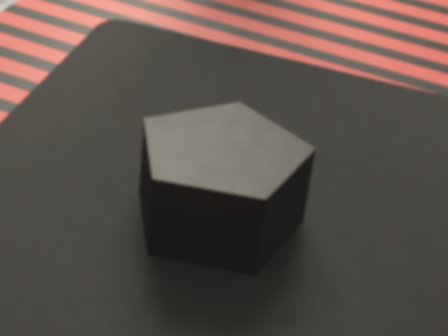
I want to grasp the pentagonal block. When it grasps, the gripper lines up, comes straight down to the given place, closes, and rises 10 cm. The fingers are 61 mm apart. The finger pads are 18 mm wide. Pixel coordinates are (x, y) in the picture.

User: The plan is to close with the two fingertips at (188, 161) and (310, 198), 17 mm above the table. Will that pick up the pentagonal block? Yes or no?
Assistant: No
